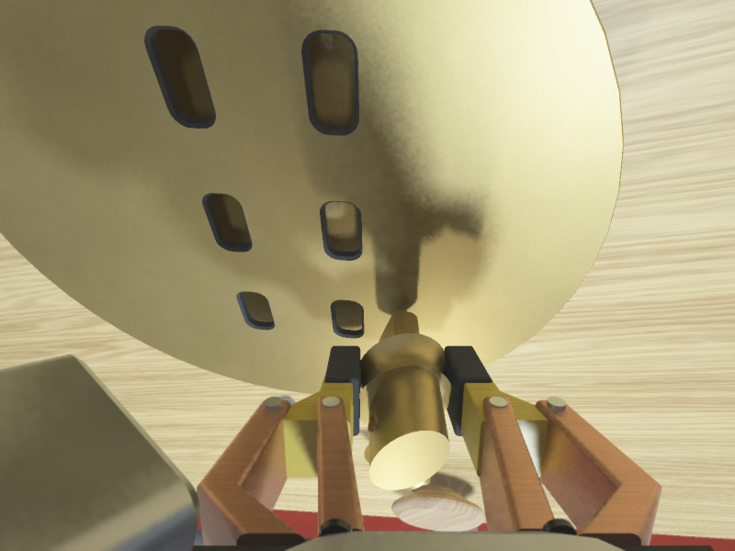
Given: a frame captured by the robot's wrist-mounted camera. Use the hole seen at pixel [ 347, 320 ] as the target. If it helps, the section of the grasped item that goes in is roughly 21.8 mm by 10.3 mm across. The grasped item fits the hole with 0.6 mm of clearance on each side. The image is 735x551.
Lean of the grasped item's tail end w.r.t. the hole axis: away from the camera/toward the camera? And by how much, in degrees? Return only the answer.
Toward, 8°

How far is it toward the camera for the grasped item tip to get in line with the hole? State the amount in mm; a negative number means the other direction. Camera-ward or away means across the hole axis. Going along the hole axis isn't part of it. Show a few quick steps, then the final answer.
Leading end at (397, 329), hole at (347, 320)
Gap along the axis ≈ 4.7 mm
Pushed straight in, it lands at (398, 320)
Its miss has a component of 7.2 px toward the camera
Scale that way ≈ 1.51 px/mm
Offset = 7.2 / 1.51 = 4.8 mm
So: -4.8

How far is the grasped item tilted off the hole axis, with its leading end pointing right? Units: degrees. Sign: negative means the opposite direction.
-6

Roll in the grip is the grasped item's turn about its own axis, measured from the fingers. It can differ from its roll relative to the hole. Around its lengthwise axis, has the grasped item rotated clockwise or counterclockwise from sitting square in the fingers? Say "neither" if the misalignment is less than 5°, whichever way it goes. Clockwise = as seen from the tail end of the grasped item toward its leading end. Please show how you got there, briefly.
Across its leading end, its midline runs from (385, 326) to (408, 332)
Square in the fingers, that would run from (384, 329) to (409, 329)
So it's rolled about 19° clockwise
So: Clockwise

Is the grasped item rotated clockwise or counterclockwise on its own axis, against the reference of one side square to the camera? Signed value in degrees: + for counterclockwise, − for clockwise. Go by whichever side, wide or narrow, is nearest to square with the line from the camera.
-24

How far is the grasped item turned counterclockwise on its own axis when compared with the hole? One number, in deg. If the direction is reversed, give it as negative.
-19
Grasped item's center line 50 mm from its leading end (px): (407, 451)
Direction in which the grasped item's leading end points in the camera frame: [0.00, -0.62, 0.79]
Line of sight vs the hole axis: 53°
